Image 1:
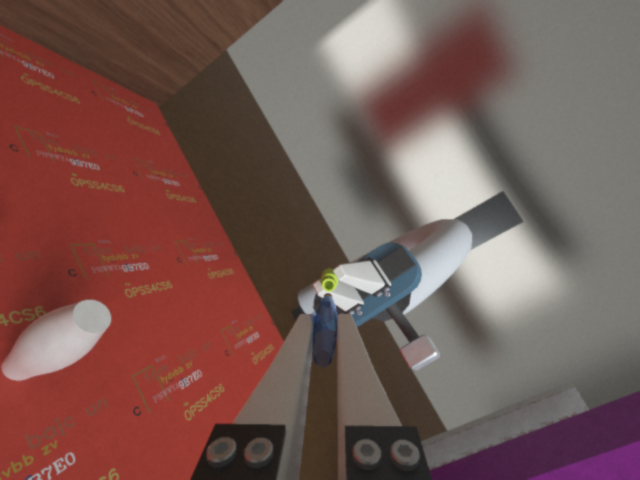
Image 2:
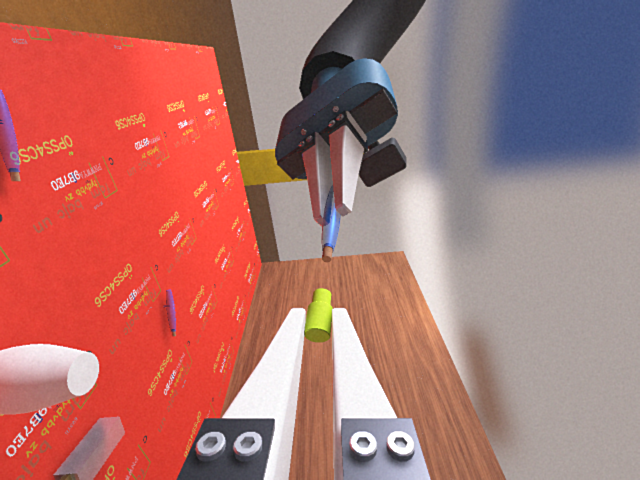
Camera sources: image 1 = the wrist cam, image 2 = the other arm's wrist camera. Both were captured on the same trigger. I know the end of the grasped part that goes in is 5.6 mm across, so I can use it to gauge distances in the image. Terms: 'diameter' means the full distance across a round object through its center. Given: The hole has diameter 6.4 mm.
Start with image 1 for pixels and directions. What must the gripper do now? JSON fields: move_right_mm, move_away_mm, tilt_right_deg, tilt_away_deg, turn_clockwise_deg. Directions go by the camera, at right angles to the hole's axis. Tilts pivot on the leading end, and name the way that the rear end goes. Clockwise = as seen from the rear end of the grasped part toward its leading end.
{"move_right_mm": 0.0, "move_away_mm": 0.0, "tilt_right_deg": 0, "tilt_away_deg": 0, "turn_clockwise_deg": 0}
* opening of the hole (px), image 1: (328, 285)
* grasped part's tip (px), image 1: (327, 297)
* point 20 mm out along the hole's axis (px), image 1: (328, 294)
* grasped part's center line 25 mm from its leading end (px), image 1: (326, 312)
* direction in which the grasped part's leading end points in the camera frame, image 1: [0.02, -0.14, 0.99]
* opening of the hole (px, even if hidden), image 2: (322, 294)
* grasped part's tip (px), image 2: (326, 259)
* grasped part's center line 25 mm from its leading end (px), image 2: (330, 230)
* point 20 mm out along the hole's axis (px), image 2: (325, 265)
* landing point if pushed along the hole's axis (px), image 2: (322, 294)
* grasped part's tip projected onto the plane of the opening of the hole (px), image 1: (328, 285)
